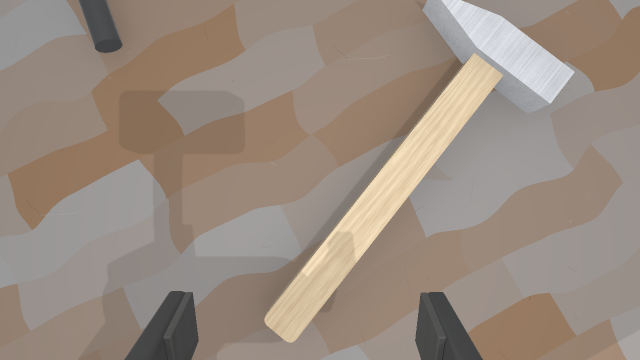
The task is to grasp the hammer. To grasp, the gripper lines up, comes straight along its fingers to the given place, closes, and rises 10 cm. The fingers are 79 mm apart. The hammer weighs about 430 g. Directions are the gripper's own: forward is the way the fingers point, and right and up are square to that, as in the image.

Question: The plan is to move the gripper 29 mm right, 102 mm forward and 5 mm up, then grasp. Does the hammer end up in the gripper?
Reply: No.
